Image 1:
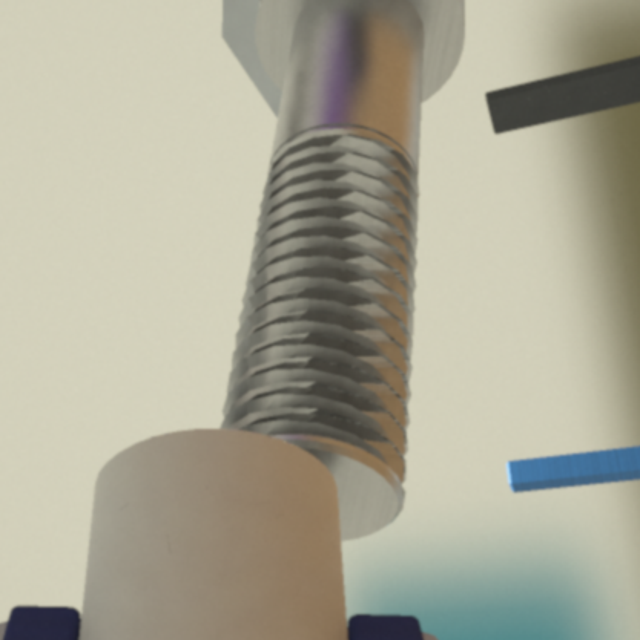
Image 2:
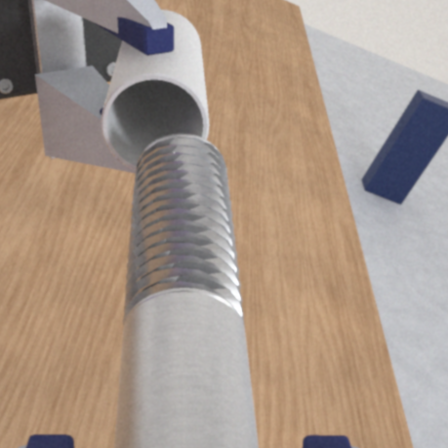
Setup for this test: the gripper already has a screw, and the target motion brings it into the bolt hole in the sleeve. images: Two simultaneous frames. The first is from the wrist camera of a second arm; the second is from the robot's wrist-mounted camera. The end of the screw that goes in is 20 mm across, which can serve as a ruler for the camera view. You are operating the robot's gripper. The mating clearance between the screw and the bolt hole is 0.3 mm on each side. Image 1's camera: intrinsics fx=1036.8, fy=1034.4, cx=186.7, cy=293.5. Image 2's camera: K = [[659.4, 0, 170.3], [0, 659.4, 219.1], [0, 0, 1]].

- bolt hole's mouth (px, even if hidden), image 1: (215, 492)
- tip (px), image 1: (306, 497)
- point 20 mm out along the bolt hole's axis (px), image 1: (218, 328)
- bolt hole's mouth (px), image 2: (154, 126)
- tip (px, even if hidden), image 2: (180, 170)
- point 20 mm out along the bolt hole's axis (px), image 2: (151, 167)
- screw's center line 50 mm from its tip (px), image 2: (184, 349)
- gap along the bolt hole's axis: 2.7 mm
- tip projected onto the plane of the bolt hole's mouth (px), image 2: (180, 165)
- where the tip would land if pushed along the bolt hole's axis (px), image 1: (307, 521)
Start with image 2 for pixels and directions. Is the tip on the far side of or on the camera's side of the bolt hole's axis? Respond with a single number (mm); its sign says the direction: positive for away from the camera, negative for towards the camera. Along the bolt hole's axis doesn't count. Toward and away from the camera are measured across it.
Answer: 8.8
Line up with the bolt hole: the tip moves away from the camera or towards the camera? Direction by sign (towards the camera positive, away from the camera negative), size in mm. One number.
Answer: 8.8
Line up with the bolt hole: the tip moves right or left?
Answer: left
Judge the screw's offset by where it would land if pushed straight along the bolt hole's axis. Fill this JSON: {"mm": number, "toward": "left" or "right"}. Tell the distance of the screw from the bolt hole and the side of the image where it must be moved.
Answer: {"mm": 5.8, "toward": "left"}
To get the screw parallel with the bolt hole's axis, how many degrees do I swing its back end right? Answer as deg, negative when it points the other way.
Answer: -0.8
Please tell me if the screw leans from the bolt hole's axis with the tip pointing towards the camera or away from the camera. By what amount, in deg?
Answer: towards, 8.0°
